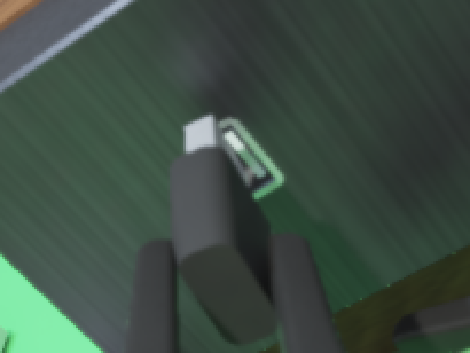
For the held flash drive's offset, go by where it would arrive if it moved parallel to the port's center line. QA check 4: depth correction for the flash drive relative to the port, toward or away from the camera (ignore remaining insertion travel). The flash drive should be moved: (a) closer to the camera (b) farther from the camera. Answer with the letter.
b

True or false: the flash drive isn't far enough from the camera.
True

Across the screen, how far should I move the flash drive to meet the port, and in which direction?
3.5 mm to the right

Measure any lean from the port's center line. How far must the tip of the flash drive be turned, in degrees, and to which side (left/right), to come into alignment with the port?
2 degrees, right

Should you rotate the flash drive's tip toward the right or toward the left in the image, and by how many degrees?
Toward the right, 2°

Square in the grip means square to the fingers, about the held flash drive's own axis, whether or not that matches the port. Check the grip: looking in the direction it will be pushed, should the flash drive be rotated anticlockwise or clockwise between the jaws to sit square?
It should be rotated clockwise between the jaws.

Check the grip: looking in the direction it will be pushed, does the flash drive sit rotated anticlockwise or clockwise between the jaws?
It sits rotated anticlockwise between the jaws.

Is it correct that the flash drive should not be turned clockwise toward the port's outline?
Yes

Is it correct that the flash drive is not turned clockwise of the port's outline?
No
